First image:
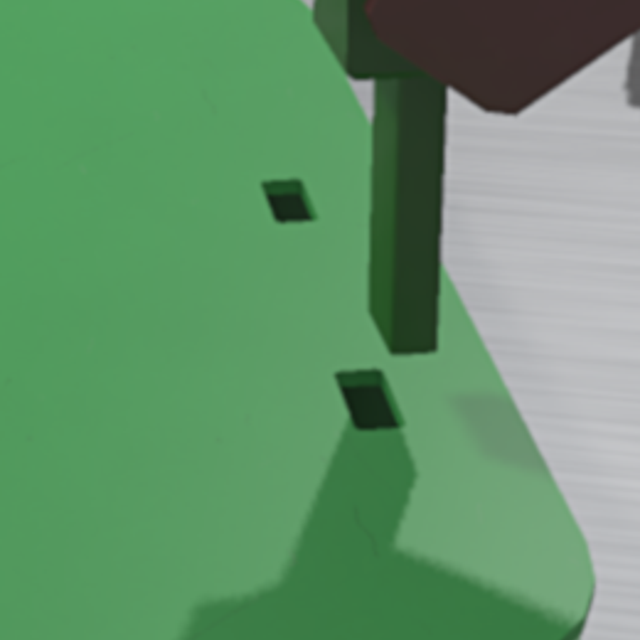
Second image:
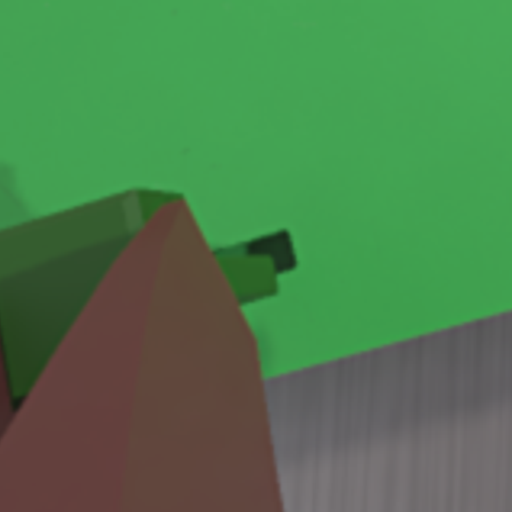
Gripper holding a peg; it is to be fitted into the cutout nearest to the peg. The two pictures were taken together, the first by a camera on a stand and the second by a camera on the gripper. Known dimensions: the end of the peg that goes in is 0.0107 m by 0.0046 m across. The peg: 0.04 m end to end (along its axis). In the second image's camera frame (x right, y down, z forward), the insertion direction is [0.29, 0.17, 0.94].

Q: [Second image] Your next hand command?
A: Tilt the peg's back end 4 deg further from the camera, pivoting on its tip. Shift the peg 2.8 mm toward the top of the picture. Then slide it straight in.
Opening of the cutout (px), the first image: [369, 399]
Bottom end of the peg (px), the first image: [401, 329]
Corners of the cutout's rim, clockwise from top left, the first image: [332, 371], [382, 367], [407, 427], [355, 431]
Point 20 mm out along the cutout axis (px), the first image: [376, 213]
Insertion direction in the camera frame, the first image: [0.02, 0.88, 0.48]
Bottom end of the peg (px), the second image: [232, 286]
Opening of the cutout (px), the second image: [252, 260]
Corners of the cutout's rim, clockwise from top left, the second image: [206, 252], [288, 227], [299, 268], [216, 293]
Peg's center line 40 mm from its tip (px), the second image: [70, 299]
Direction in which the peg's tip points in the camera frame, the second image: [0.23, 0.19, 0.95]
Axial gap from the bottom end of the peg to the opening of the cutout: 7.5 mm
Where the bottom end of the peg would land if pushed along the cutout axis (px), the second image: [257, 283]
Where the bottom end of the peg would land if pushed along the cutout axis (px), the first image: [398, 397]
